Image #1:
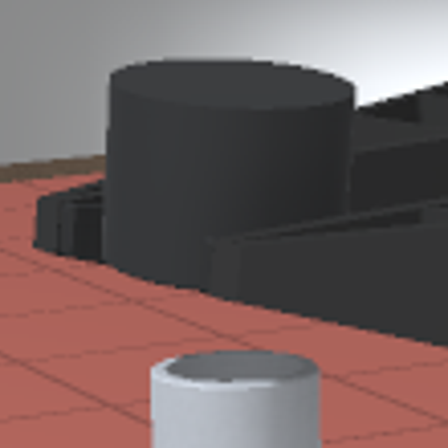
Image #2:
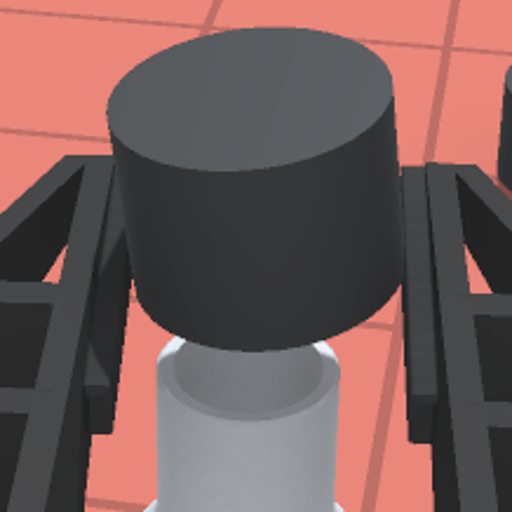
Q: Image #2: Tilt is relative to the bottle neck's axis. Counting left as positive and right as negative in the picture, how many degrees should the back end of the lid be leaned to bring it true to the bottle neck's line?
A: -7°
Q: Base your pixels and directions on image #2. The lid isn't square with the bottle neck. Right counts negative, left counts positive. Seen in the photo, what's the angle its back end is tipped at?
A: 7°
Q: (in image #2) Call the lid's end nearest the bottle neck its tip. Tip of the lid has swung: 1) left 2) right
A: 2
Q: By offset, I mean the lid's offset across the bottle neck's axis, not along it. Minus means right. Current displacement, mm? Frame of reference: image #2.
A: -1.4 mm
